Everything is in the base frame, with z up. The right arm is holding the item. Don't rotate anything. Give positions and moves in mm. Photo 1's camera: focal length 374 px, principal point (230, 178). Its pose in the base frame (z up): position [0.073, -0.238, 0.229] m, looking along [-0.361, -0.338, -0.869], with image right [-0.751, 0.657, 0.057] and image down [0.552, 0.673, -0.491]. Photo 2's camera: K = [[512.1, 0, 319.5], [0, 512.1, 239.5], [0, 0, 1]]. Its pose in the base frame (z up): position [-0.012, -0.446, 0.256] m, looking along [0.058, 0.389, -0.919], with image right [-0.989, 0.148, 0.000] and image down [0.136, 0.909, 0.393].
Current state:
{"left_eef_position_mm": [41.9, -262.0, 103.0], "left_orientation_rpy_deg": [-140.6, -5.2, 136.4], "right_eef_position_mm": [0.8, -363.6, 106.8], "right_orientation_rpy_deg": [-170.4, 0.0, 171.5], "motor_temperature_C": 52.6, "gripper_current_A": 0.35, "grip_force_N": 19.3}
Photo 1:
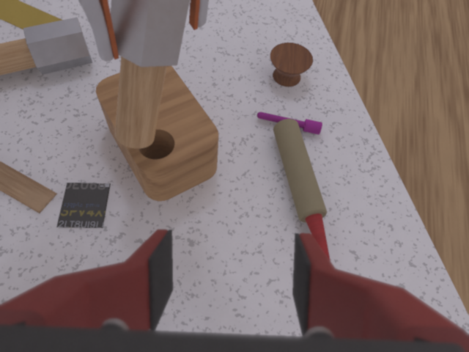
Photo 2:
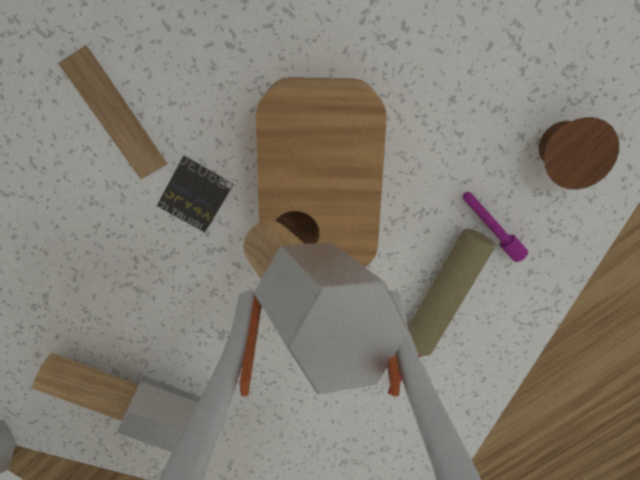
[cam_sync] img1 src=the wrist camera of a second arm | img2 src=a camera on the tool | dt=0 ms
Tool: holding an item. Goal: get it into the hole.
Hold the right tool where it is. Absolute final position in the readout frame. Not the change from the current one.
[0.8, -363.6, 106.8]
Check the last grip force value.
19.3 N
